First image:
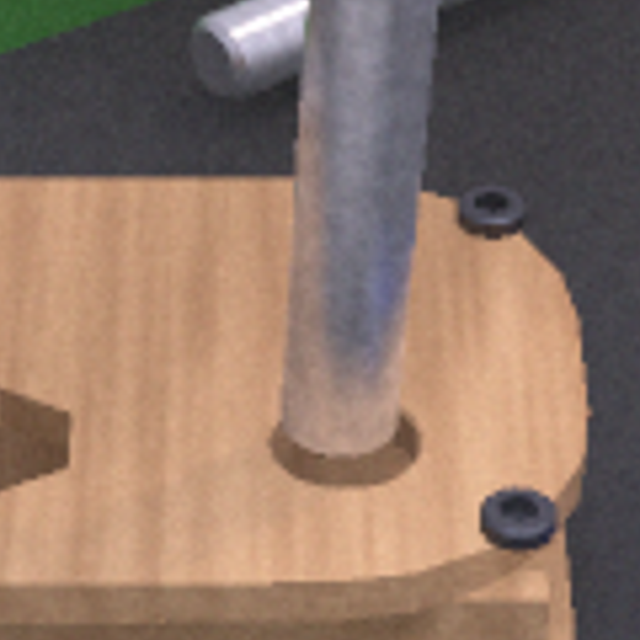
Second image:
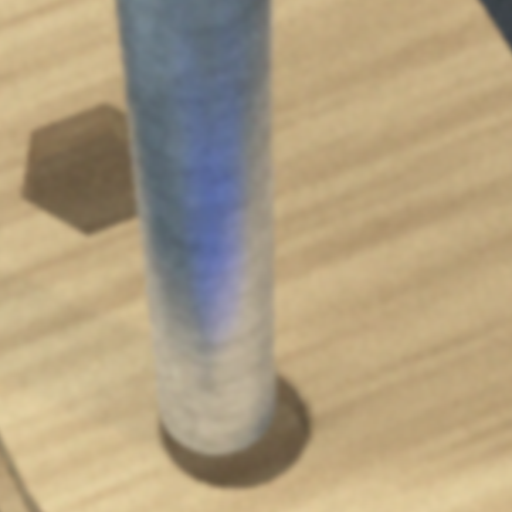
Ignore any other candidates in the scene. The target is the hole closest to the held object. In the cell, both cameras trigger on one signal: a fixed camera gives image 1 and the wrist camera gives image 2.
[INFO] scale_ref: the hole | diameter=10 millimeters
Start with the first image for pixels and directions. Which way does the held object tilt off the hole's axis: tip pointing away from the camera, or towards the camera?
Away
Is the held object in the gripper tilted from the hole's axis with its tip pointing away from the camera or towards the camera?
Away
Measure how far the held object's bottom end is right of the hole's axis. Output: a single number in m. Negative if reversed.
-0.0005
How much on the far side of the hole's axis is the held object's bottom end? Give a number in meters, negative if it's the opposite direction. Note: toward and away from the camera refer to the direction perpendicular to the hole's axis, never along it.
-0.0010
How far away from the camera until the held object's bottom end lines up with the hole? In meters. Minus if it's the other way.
0.0010
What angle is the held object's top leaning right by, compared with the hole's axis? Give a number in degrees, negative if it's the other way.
4
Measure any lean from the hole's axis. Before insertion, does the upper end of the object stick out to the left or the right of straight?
right
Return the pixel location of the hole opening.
(345, 439)
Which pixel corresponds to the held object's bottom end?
(337, 427)
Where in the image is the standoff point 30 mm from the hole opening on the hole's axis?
(346, 45)
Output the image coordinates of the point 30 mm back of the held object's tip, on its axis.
(369, 39)
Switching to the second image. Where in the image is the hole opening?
(235, 422)
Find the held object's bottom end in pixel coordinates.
(217, 407)
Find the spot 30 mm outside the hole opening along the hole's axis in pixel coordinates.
(228, 126)
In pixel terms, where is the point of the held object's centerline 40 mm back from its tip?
(194, 16)
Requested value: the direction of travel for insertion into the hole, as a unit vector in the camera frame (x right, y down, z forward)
[0.01, 0.37, 0.93]
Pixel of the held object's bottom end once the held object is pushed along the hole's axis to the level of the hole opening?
(218, 422)
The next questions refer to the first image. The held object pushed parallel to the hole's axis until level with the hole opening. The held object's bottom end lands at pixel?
(337, 448)
